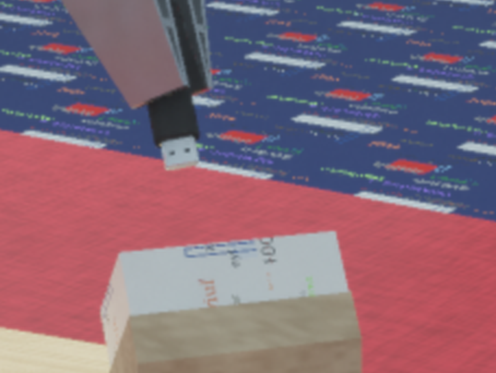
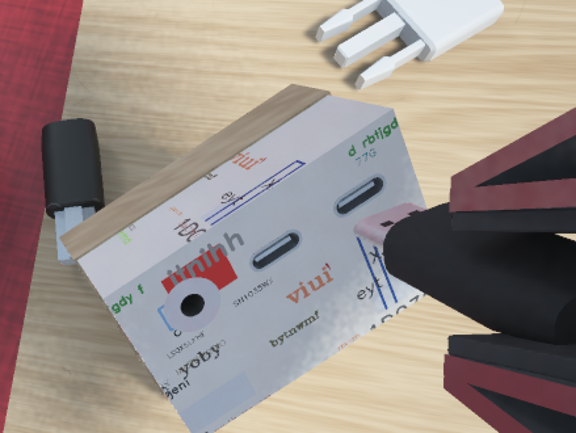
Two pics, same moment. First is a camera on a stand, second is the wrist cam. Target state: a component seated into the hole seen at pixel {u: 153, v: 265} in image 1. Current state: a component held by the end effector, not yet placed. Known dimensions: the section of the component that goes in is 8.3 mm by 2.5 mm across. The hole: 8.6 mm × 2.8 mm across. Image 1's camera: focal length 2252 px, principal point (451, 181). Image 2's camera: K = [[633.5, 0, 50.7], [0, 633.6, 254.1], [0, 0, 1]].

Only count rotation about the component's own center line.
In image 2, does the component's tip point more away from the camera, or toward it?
away
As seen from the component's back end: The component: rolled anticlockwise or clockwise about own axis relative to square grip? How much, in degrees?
anticlockwise, 22°
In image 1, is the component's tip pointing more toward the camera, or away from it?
toward
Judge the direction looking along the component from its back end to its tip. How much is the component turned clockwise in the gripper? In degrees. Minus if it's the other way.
-22
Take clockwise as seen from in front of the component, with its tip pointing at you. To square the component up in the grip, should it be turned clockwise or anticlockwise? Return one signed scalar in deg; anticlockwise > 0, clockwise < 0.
+22
